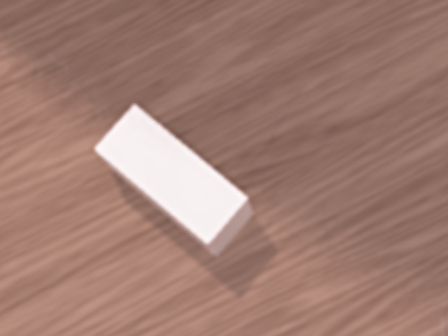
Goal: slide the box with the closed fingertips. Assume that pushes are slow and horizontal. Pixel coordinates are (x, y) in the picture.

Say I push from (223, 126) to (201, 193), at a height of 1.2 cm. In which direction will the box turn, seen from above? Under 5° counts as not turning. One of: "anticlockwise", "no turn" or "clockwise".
clockwise
